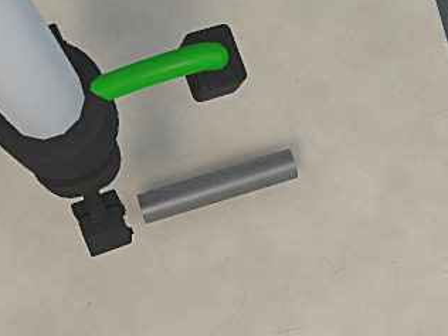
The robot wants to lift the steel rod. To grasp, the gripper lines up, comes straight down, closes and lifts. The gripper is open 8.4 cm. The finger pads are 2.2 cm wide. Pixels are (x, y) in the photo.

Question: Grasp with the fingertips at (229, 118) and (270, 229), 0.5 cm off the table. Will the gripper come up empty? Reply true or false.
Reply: false
